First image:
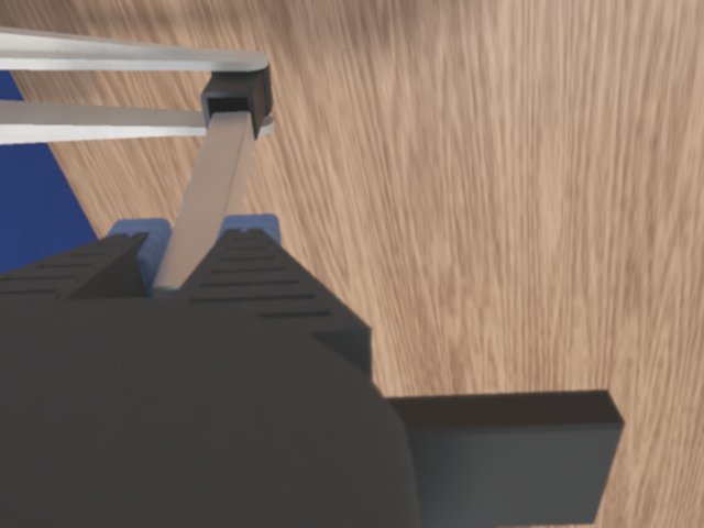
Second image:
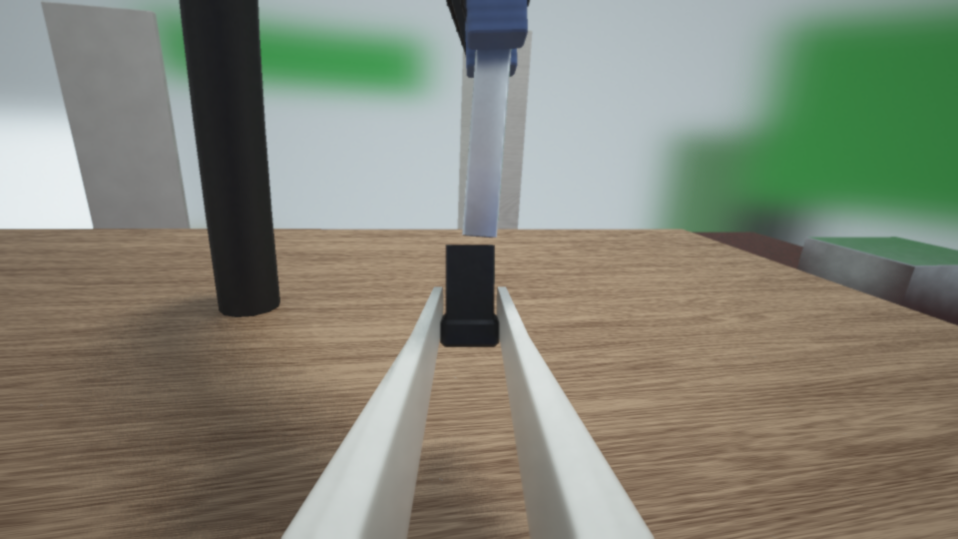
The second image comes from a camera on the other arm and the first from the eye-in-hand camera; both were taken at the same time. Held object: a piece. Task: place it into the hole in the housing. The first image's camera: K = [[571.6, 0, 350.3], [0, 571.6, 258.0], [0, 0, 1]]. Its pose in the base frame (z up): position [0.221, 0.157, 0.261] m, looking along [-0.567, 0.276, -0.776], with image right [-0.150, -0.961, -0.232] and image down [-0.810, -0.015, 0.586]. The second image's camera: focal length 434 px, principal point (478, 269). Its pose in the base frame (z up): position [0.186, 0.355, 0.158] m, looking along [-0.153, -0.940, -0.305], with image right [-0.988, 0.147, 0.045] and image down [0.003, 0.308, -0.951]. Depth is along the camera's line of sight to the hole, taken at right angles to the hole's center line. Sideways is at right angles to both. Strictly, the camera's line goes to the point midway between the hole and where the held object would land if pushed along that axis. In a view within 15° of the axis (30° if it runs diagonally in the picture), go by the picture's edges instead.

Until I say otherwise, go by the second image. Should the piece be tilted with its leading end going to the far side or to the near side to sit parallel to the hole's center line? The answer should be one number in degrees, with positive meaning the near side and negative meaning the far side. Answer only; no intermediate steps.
-1
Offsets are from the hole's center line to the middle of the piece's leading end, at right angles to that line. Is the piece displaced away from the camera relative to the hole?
Yes
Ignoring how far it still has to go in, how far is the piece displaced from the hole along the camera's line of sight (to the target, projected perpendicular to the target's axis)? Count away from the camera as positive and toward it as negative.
+1 mm
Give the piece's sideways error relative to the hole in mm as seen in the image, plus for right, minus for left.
+3 mm
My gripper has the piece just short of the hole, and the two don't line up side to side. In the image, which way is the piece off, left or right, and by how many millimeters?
Right, 3 mm
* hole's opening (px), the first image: (229, 117)
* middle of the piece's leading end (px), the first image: (234, 129)
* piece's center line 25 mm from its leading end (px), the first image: (221, 177)
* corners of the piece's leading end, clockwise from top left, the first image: (212, 113), (249, 111), (255, 145), (218, 147)
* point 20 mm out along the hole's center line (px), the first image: (216, 147)
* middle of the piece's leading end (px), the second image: (479, 236)
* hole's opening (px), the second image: (470, 244)
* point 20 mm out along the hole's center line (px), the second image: (470, 176)
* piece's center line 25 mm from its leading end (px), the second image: (485, 151)
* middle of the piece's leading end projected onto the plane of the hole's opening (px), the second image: (479, 244)
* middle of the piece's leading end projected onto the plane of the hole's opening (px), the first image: (235, 126)
